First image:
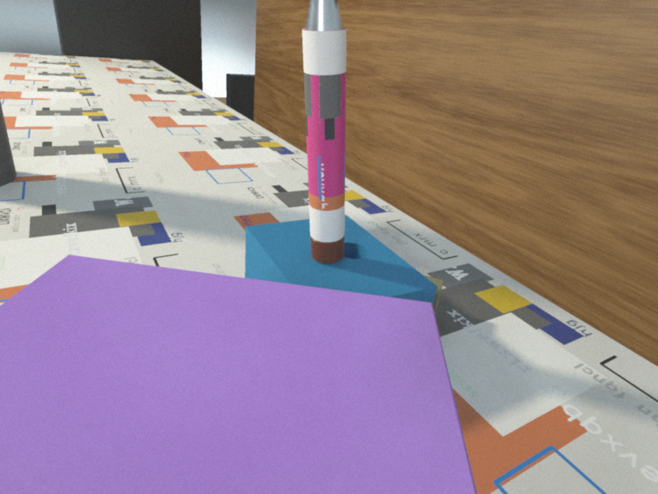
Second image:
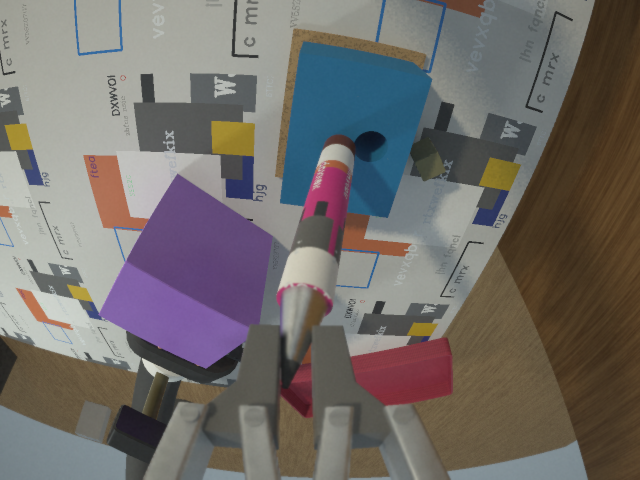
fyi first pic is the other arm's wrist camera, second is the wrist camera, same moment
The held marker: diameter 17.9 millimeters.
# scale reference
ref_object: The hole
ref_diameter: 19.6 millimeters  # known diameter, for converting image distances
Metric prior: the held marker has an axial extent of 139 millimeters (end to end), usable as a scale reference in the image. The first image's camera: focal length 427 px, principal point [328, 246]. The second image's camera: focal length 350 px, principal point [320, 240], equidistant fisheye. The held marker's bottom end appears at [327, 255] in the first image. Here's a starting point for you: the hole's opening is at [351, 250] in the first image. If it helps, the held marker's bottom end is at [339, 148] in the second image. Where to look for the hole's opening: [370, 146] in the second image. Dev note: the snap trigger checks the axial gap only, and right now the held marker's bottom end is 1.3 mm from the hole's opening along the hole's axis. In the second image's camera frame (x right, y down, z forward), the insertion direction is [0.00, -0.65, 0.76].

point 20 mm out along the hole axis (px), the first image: [356, 218]
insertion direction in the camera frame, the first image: [-0.10, 0.88, 0.45]
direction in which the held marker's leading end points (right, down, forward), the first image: [0.01, 0.85, 0.53]
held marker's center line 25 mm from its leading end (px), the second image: [334, 169]
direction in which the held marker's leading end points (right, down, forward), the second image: [0.15, -0.64, 0.75]
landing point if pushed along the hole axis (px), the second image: [339, 147]
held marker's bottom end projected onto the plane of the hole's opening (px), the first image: [327, 257]
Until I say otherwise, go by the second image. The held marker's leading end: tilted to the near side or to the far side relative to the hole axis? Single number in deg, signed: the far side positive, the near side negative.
2
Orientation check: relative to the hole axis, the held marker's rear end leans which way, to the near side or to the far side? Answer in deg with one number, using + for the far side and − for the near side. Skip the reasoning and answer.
-2
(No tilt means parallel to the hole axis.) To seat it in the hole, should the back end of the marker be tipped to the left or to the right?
right
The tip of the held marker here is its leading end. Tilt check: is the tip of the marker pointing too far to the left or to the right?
right
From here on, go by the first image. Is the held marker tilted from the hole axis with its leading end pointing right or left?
right
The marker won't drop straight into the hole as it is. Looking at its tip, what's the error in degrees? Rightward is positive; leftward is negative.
+6°
